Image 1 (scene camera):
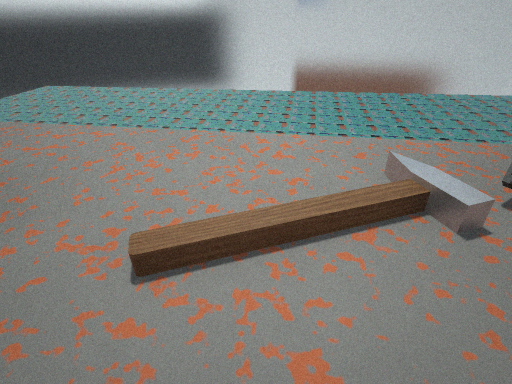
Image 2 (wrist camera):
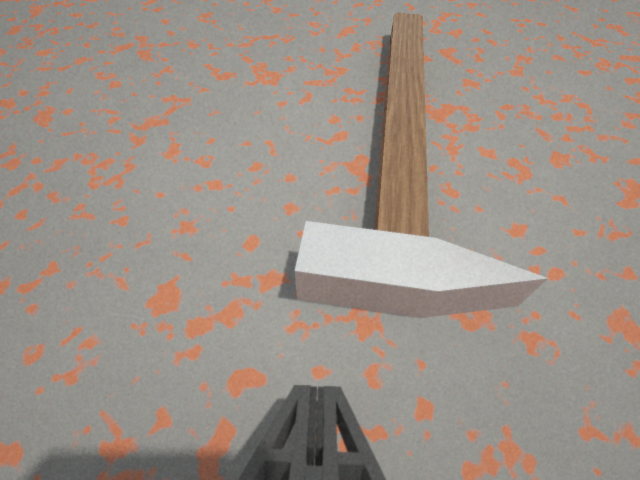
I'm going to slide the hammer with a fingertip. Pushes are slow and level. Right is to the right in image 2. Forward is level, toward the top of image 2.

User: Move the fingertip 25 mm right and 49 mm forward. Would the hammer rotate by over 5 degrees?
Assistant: No

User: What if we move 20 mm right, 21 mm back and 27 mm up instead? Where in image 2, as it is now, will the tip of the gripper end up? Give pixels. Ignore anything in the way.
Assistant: (422, 479)

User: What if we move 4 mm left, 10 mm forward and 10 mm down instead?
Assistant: (305, 368)

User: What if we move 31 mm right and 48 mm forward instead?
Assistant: (404, 254)
